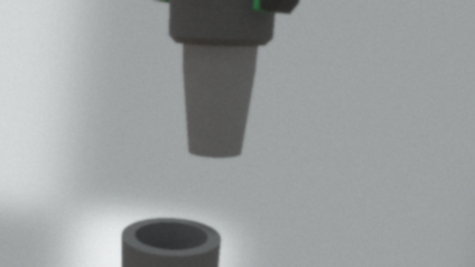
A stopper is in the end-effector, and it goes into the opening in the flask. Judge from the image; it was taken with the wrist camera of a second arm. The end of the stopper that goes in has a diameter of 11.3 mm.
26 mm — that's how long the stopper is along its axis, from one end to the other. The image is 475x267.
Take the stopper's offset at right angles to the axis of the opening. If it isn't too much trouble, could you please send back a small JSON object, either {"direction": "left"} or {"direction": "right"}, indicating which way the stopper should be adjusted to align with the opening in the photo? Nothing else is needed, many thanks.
{"direction": "left"}

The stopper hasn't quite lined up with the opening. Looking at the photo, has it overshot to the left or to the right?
It has overshot to the right.

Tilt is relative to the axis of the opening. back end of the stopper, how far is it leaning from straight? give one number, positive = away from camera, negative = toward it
+3°

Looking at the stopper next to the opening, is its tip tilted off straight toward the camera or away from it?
Its tip is tilted off toward the camera.

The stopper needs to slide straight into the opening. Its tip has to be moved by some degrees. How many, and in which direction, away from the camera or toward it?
3 degrees, away from the camera.

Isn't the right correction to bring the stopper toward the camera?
Yes
